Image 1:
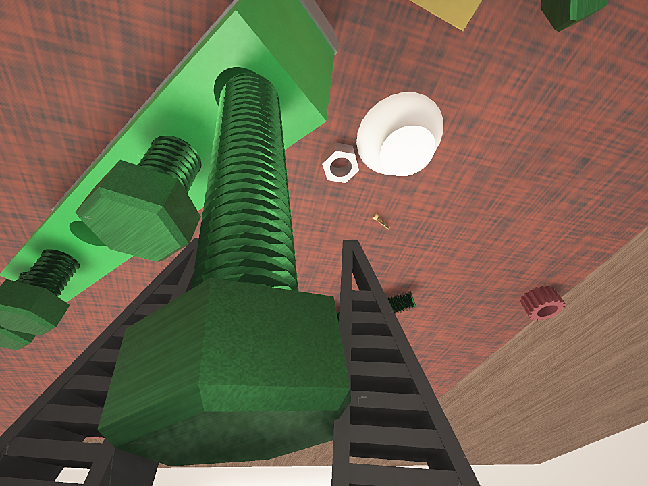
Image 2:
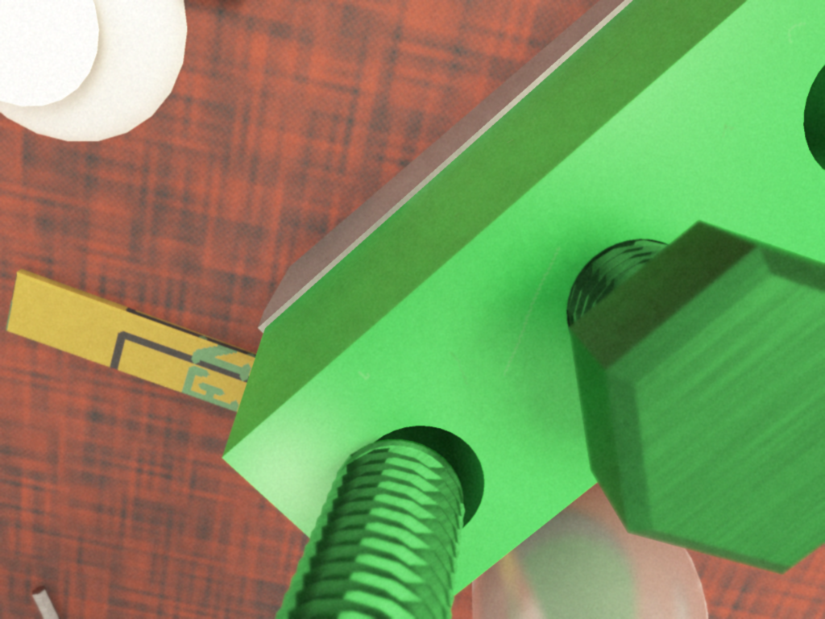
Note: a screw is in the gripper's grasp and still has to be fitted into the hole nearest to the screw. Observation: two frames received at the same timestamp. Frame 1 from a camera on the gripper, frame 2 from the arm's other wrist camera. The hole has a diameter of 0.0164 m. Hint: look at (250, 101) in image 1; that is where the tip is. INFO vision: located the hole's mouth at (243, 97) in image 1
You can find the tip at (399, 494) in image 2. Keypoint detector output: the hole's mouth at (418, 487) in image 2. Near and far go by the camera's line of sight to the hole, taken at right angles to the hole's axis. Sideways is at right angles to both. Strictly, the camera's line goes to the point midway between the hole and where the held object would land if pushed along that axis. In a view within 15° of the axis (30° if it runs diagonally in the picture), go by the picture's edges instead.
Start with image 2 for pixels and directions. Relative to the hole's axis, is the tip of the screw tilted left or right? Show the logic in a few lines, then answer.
Tip at (399, 494)
20 mm back along its center line: (370, 604)
If it were straight, that would be at (411, 598)
The difference has a component of 42.2 px left
At about 10.38 px/mm, that's 42.2 / 10.38 = 4.1 mm
Its rear end leans asin(4.1 / 20) = 12° that way, so its tip points right
Answer: right
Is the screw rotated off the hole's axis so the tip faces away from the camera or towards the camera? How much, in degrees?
towards, 1°
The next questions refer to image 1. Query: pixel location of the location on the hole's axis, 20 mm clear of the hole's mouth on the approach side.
(224, 138)
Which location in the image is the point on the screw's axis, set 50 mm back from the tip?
(248, 232)
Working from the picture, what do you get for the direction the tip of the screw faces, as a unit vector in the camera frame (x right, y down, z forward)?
[-0.13, -0.75, 0.65]
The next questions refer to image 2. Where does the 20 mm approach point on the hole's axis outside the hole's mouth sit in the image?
(434, 586)
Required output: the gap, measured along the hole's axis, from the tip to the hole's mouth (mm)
1.6 mm
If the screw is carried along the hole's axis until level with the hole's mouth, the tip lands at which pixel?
(399, 488)
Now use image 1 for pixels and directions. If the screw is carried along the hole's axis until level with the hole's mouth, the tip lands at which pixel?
(252, 98)
